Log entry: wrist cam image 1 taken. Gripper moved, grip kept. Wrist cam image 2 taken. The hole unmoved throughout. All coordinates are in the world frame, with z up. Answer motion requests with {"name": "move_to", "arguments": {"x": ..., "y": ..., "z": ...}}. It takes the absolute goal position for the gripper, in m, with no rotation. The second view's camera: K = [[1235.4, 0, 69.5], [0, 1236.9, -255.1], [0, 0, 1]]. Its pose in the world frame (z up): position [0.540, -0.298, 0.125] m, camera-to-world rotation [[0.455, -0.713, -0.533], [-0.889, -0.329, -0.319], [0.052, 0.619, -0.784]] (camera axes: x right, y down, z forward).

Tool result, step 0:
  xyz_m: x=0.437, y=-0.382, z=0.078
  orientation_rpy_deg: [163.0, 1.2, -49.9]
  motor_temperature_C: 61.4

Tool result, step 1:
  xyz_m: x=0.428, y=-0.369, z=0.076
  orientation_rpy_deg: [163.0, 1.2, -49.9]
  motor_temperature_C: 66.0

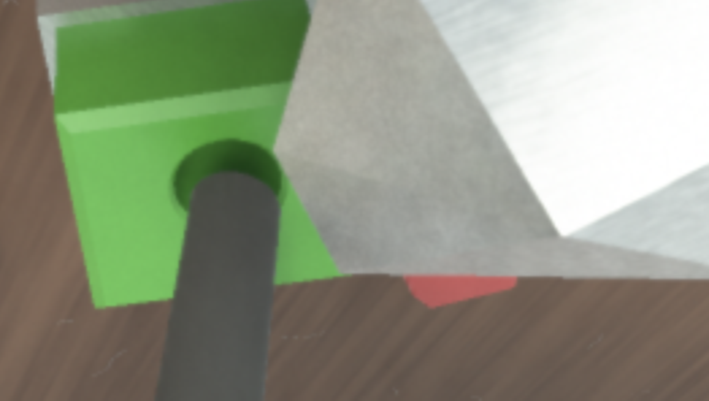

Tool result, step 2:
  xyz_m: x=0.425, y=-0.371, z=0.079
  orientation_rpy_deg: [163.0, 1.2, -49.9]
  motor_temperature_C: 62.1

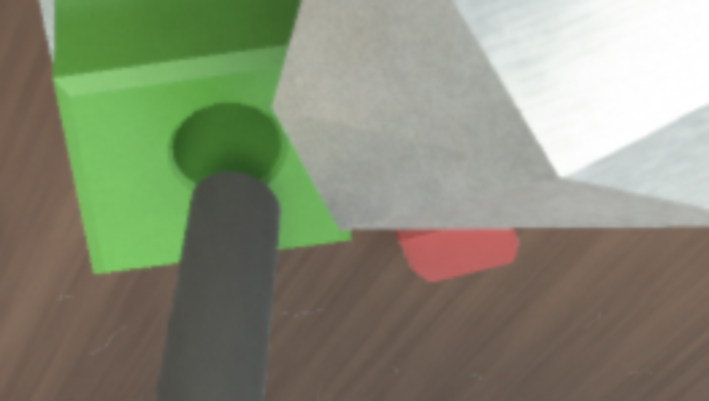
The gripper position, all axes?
x=0.425, y=-0.371, z=0.079
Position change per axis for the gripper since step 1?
x=-0.003, y=-0.002, z=0.003
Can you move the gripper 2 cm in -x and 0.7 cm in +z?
{"name": "move_to", "arguments": {"x": 0.405, "y": -0.371, "z": 0.086}}
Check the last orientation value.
[163.0, 1.2, -49.9]
